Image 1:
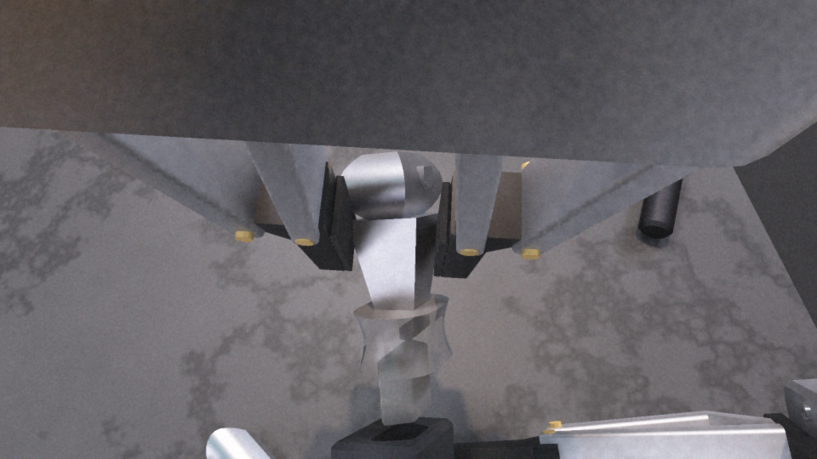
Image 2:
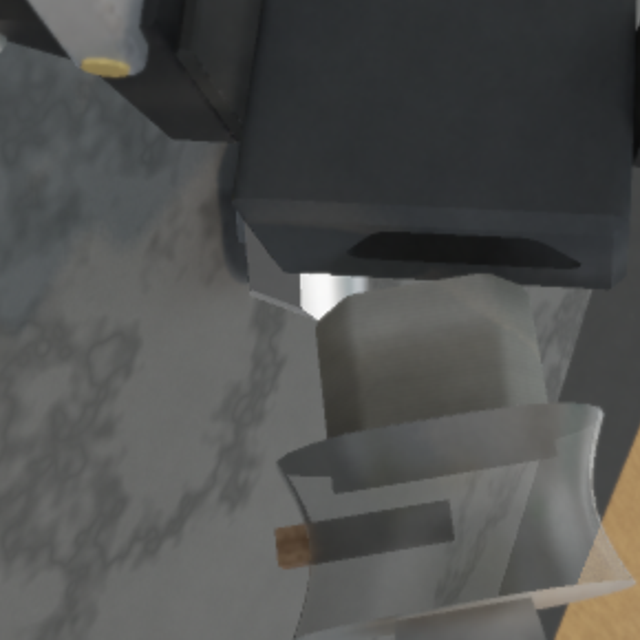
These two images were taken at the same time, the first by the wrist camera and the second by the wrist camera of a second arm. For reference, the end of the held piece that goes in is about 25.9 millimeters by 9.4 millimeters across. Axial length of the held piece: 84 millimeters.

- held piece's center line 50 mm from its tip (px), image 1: (399, 260)

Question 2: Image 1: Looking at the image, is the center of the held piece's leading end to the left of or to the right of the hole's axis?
right

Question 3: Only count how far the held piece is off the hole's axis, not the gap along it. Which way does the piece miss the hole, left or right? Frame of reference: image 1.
right
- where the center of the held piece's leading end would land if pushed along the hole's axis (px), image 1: (410, 429)

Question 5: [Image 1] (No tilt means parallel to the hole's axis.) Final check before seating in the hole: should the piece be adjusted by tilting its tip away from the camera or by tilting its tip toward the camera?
It should be adjusted by tilting its tip 13° toward the camera.

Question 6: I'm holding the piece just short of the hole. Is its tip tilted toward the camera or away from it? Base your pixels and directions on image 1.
Away from the camera.
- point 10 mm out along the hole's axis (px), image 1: (403, 399)

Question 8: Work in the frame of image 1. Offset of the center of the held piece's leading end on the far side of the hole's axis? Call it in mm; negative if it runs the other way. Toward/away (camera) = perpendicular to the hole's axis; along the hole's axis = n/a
4

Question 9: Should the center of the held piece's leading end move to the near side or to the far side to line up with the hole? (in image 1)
near side
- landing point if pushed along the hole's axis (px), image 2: (424, 245)
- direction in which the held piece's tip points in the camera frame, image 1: [0.07, 0.99, 0.08]

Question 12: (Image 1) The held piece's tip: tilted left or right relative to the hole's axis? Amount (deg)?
right, 4°

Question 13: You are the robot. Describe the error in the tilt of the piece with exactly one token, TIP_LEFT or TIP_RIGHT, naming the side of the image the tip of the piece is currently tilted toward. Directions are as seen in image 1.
TIP_RIGHT
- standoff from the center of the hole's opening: 6 mm
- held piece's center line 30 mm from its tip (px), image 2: (457, 560)
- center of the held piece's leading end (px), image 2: (419, 294)
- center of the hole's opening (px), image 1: (403, 431)
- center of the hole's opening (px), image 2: (460, 249)

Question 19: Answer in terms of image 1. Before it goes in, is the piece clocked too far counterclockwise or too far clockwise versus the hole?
clockwise

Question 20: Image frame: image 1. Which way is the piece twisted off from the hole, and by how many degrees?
Clockwise, 4°
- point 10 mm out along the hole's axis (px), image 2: (453, 332)
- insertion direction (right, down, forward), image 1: [0.01, 0.99, -0.14]
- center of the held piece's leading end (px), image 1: (410, 410)

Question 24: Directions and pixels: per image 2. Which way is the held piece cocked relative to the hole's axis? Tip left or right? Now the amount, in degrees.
left, 13°

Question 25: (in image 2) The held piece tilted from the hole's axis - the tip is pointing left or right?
left
